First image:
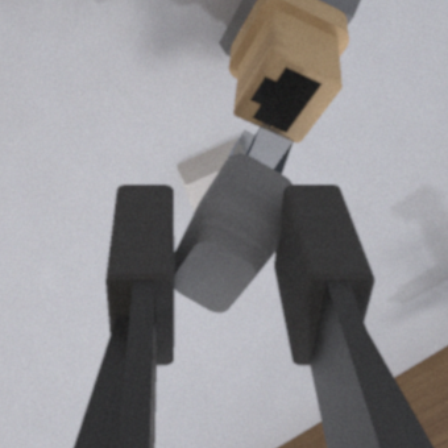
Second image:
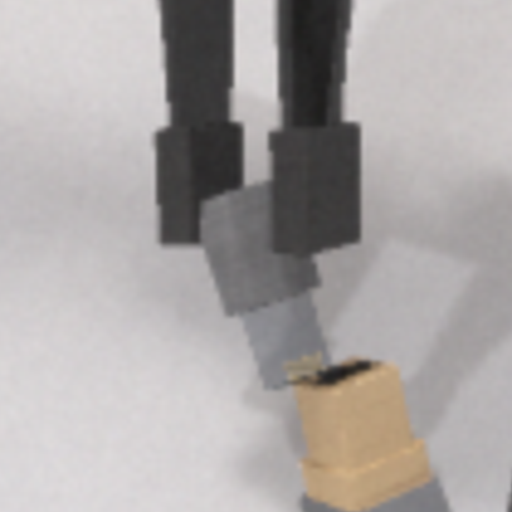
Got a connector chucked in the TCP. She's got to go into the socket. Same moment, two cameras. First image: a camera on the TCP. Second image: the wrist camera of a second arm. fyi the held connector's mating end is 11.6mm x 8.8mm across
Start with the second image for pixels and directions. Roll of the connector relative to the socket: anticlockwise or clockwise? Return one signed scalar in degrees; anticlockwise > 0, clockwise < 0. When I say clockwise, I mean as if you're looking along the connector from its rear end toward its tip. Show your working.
Across its tip, its midline runs from [272, 389] to [324, 370]
Matched to the socket, that would run from [272, 389] to [325, 370]
So it's rolled about 1° anticlockwise
So: 1
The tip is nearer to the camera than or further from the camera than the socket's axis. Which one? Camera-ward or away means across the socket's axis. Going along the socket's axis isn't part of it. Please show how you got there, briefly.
The second image: tip at [299, 379], socket at [344, 373]
The first image: tip at [263, 152], socket at [286, 101]
Let g be the gap along the axis, d the offset away from the second image's camera, and s the offset to the right in the second image
s ≈ -8.4 mm
In the second image it looks 0.6 mm out along the axis: 0.96 g + 0.28 d = 0.6
In the first image it looks 9.6 mm out along the axis: 0.57 g - 0.71 d - 0.41 s = 9.6
Solving: g = 2.6 mm, d = -6.6 mm
So: Nearer
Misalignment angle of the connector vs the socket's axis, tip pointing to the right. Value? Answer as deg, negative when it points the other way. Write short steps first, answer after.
Tip at [299, 379]
30 mm back along its center line: [249, 223]
If it were straight, that would be at [263, 221]
The difference has a component of 14.6 px to the left
At about 5.61 px/mm, that's 14.6 / 5.61 = 2.6 mm
Its rear end leans asin(2.6 / 30) = 5° that way, so its tip points to the right
So: 5
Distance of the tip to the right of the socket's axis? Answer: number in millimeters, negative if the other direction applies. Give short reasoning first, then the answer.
Tip at [299, 379], socket at [344, 373]
Gap along the axis ≈ 2.6 mm
Pushed straight in, it lands at [302, 393]
Its miss has a component of 45.6 px to the left
Scale that way ≈ 5.42 px/mm
Offset = 45.6 / 5.42 = 8.4 mm
So: -8.4
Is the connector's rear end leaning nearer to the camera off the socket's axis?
No
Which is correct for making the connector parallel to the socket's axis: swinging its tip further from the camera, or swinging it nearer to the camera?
Further
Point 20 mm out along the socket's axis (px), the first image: [284, 173]
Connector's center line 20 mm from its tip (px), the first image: [238, 214]
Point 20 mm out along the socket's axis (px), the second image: [322, 271]
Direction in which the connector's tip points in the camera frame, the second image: [0.32, 0.94, 0.12]
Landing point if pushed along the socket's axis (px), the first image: [264, 144]
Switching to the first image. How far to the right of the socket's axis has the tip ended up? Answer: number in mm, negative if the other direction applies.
-3.7
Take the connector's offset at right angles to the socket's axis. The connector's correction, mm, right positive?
3.7 mm
